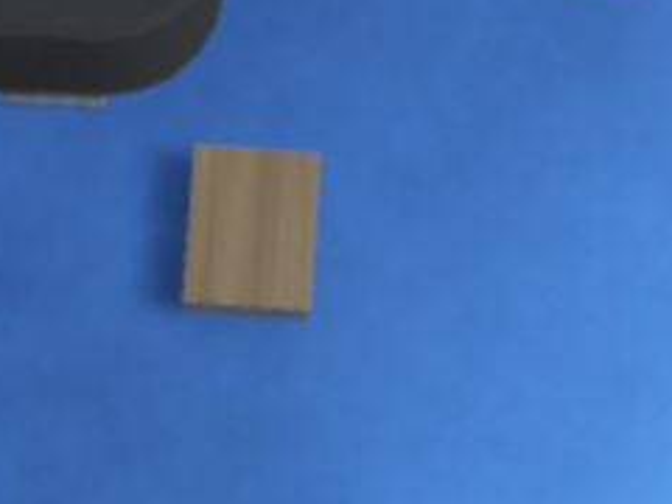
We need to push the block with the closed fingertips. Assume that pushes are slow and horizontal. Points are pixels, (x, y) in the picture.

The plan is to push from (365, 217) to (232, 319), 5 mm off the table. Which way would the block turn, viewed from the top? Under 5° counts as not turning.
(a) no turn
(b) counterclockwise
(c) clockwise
c
